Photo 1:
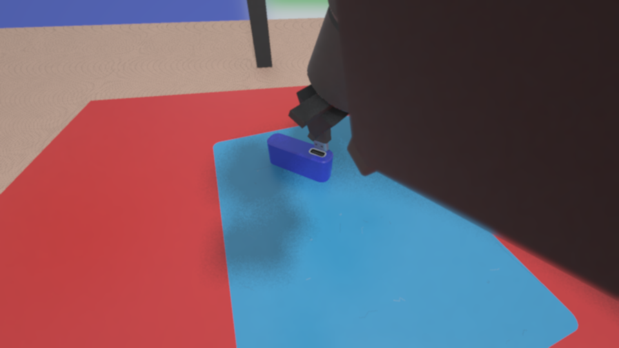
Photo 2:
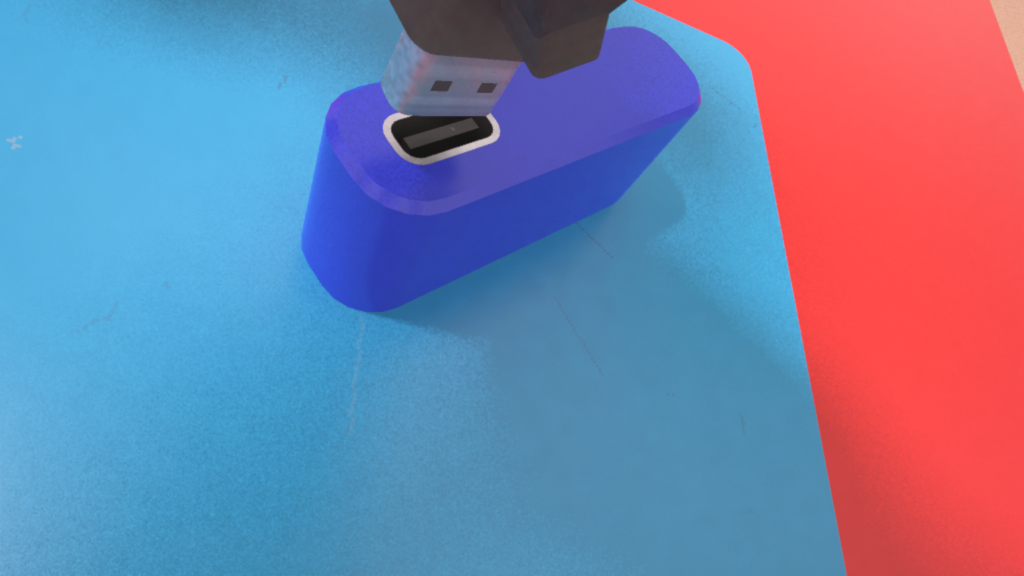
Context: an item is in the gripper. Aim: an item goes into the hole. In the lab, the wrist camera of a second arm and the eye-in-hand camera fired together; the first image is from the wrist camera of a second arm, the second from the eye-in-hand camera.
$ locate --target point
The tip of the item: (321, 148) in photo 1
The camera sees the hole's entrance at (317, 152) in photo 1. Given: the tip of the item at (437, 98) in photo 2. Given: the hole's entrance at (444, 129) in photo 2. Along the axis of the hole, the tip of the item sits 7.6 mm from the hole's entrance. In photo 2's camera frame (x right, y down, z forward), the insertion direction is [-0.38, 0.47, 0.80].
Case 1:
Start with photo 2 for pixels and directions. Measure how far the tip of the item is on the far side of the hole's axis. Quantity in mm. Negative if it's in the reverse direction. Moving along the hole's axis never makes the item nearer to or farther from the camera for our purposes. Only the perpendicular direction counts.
-3.1
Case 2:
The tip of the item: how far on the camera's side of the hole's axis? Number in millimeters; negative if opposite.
3.1
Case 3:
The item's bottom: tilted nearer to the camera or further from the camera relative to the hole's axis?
Nearer
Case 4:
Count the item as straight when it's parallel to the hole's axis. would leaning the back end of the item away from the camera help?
no
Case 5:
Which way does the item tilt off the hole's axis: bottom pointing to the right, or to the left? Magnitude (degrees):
5° left
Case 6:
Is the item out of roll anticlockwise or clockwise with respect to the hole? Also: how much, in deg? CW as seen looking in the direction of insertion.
11° clockwise
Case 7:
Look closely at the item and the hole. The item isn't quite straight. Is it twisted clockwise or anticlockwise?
clockwise
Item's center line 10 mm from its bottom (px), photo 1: (320, 139)
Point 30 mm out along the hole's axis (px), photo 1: (318, 128)
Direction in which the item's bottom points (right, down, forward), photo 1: [0.11, 0.73, 0.68]
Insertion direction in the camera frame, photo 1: [-0.01, 0.69, 0.72]
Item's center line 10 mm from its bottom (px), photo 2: (470, 37)
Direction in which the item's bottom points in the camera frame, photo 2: [-0.47, 0.51, 0.72]
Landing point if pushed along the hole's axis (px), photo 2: (422, 136)
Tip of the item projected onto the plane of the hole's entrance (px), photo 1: (321, 153)
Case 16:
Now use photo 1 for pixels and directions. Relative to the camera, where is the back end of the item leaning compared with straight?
Away from the camera
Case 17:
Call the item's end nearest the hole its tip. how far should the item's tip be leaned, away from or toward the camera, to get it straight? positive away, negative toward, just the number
+3°
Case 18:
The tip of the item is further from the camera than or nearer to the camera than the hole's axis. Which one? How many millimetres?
1.4 mm nearer
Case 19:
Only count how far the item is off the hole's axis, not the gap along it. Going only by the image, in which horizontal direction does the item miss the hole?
Rightward
